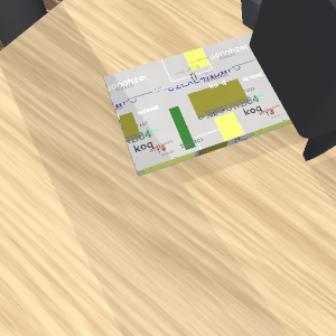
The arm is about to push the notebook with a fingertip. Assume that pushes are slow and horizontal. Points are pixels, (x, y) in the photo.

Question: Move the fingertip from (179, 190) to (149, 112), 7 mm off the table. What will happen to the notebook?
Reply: It slides, and turns clockwise by about 25° (seen from above).
